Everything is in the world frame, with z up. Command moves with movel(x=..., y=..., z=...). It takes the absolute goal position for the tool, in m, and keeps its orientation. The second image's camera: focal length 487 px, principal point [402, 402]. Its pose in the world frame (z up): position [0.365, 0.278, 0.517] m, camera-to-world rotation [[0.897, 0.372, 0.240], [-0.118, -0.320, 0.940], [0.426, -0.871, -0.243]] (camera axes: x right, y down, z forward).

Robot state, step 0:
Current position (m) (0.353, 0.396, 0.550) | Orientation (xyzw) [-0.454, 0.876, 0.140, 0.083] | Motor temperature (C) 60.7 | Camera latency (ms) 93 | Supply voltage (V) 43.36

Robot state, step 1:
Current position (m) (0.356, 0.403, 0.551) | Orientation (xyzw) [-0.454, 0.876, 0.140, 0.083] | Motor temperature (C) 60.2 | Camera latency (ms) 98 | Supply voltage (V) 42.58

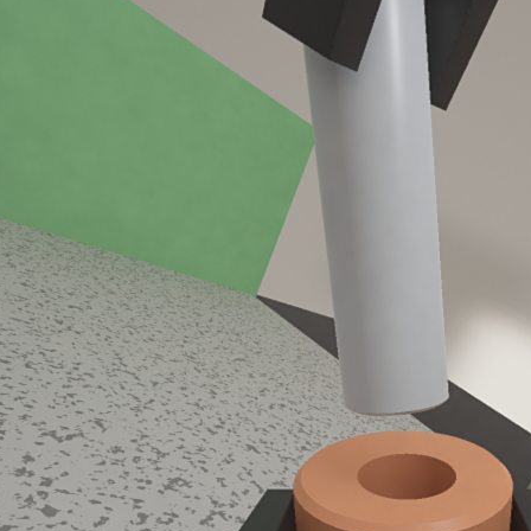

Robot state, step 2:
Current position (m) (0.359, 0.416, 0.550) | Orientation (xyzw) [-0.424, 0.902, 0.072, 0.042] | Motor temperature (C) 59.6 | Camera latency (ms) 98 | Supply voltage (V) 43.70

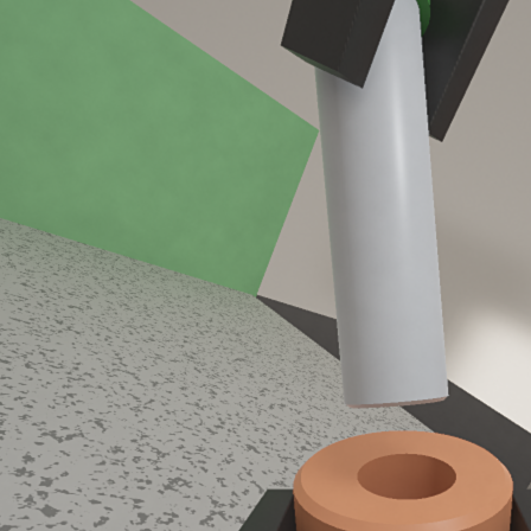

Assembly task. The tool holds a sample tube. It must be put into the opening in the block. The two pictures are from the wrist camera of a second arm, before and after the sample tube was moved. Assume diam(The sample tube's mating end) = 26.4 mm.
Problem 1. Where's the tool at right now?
(0.359, 0.416, 0.550)

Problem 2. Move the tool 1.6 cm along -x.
movel(x=0.343, y=0.416, z=0.550)

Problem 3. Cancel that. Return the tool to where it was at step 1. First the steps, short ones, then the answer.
Now at (0.359, 0.416, 0.550)
Move by (-0.003, -0.013, 0.001)
x: 0.359 - 0.003 = 0.356
y: 0.416 - 0.013 = 0.403
z: 0.550 + 0.001 = 0.551
So: movel(x=0.356, y=0.403, z=0.551)
